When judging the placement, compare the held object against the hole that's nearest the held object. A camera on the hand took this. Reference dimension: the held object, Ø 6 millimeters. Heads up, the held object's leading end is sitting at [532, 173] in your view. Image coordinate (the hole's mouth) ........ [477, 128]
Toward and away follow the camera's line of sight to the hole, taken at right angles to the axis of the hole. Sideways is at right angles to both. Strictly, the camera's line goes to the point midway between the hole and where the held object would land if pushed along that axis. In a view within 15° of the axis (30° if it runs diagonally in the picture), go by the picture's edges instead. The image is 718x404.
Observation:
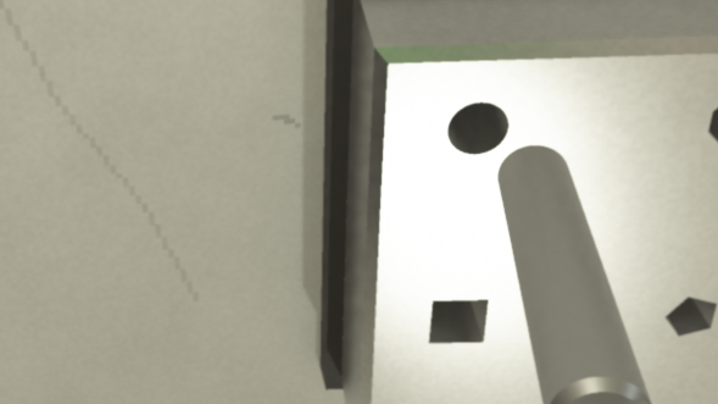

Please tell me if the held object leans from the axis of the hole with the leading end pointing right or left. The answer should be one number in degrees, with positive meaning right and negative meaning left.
5

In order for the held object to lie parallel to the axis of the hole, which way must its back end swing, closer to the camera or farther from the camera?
Farther

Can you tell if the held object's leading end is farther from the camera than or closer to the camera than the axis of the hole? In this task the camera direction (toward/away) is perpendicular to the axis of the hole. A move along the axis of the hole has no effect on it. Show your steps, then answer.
Leading end at [532, 173], hole at [477, 128]
Gap along the axis ≈ 15.4 mm
Pushed straight in, it lands at [492, 91]
Its miss has a component of 29.0 px closer to the camera
Scale that way ≈ 8.56 px/mm
Offset = 29.0 / 8.56 = 3.4 mm
Answer: Closer
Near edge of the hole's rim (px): [466, 104]
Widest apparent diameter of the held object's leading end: 58 px
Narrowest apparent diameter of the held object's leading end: 49 px
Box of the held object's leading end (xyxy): [503, 148, 561, 197]
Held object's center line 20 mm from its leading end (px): [567, 301]
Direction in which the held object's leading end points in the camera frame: [0.17, -0.42, 0.89]
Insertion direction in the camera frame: [0.02, -0.50, 0.86]
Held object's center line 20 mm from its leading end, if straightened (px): [605, 324]
